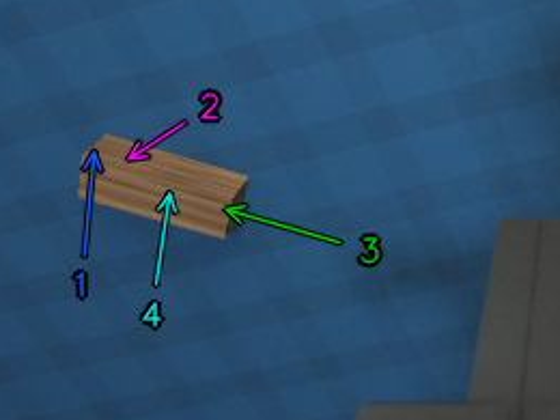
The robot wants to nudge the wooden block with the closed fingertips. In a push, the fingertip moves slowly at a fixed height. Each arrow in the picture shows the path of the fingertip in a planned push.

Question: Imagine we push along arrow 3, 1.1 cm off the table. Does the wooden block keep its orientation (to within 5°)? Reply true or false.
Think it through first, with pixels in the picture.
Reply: The push goes from [339, 242] to [226, 209].
In the picture, it goes mostly left.
The center of mass is at [165, 186]. Projected to the push's height, it's at [161, 190].
The push's line passes through the center of mass.
Pushing left, through the center of mass, slides it with almost no turn.
Answer: true
